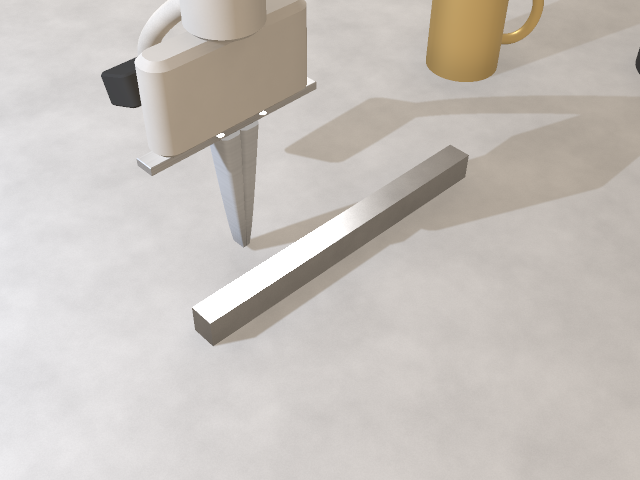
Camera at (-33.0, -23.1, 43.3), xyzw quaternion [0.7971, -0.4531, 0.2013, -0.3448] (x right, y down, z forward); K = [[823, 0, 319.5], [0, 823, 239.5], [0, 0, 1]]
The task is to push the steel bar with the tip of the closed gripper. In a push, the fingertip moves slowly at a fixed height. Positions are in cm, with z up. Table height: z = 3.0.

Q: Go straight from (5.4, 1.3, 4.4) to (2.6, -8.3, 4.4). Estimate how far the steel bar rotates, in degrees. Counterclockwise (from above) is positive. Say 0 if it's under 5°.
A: 28
